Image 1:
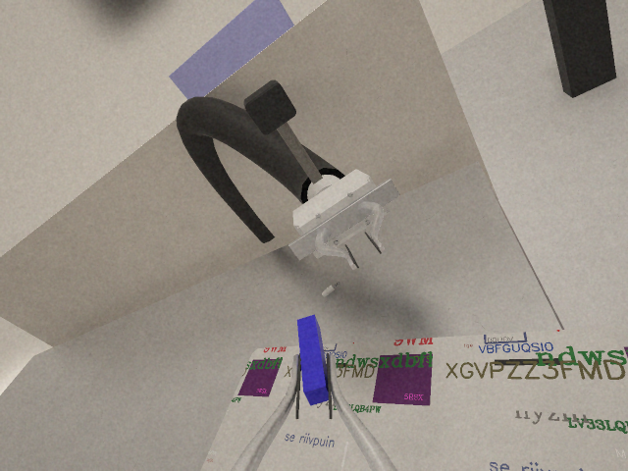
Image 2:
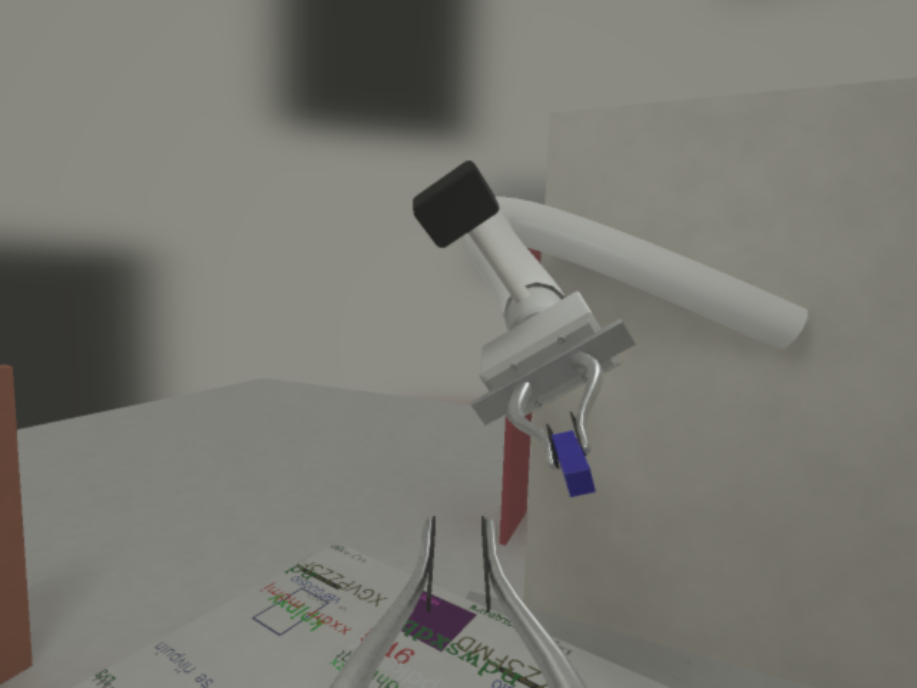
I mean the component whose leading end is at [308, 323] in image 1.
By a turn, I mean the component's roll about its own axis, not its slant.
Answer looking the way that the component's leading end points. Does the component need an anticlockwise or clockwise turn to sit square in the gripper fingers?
Clockwise

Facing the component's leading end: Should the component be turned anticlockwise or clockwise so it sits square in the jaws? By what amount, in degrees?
17° anticlockwise

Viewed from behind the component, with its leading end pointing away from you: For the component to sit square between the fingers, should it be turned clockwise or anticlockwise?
Clockwise
